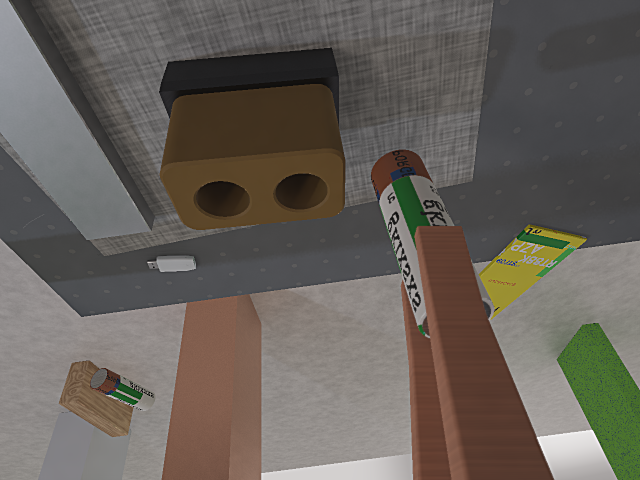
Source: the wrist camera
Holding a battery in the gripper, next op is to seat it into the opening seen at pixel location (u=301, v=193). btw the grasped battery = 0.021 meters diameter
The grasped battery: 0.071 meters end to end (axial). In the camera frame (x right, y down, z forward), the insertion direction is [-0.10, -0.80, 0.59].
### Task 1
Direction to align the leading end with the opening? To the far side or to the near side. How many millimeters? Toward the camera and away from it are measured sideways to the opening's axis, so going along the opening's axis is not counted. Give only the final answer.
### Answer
3.2 mm to the far side
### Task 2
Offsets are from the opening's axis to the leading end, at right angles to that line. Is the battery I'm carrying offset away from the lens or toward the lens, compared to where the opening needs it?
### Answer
It's offset toward the lens.
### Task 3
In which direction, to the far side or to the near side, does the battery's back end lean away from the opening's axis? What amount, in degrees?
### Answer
9 deg to the near side
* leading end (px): (396, 172)
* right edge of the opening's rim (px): (327, 188)
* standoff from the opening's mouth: 1.6 mm
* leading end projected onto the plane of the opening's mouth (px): (395, 169)
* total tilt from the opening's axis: 9 deg
